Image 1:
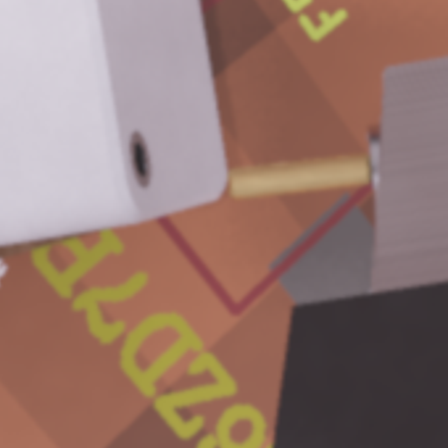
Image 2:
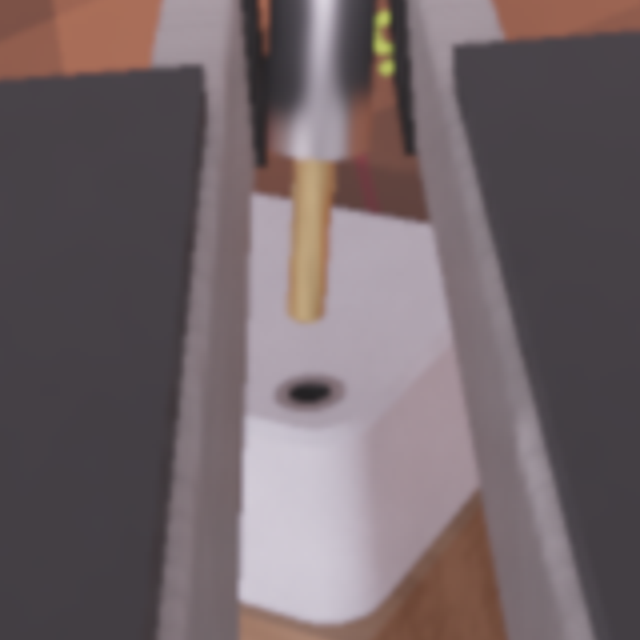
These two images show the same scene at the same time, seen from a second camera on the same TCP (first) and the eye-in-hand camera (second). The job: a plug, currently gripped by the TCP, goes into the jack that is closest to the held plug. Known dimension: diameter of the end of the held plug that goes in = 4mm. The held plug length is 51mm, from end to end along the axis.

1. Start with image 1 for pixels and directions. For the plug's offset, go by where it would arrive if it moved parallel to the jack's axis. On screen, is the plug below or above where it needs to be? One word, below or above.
below
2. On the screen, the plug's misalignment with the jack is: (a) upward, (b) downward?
(b) downward
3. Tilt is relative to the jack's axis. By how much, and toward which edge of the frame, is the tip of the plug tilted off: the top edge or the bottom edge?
3° toward the top edge
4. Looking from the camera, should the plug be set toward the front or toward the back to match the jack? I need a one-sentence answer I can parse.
It should be set toward the back.
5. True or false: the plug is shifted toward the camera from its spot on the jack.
True
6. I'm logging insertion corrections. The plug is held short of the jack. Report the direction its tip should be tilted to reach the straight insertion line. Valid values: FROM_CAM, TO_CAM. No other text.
FROM_CAM
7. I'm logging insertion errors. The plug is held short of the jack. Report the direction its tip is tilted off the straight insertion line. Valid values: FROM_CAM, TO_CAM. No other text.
TO_CAM
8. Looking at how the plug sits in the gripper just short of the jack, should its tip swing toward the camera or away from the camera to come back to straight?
Its tip should swing 10° away from the camera.
